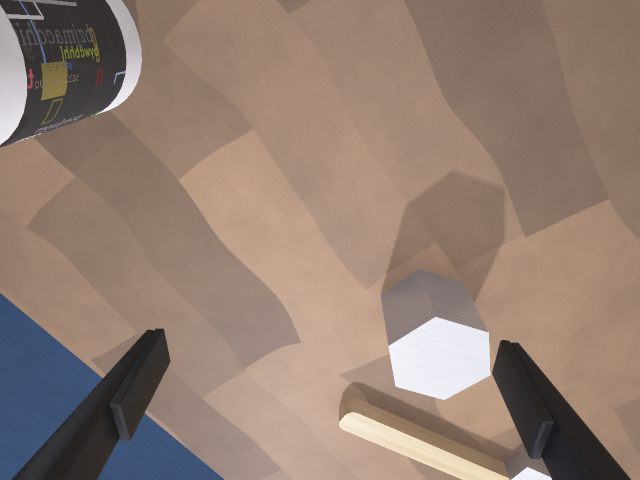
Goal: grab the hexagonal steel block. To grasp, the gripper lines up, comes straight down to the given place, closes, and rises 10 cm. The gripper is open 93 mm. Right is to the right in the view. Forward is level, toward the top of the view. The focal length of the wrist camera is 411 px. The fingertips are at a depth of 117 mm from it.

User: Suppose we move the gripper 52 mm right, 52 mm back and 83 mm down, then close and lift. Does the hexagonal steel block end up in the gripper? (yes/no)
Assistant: yes

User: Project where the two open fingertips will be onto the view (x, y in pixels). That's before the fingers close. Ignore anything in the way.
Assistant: (343, 316) and (524, 322)
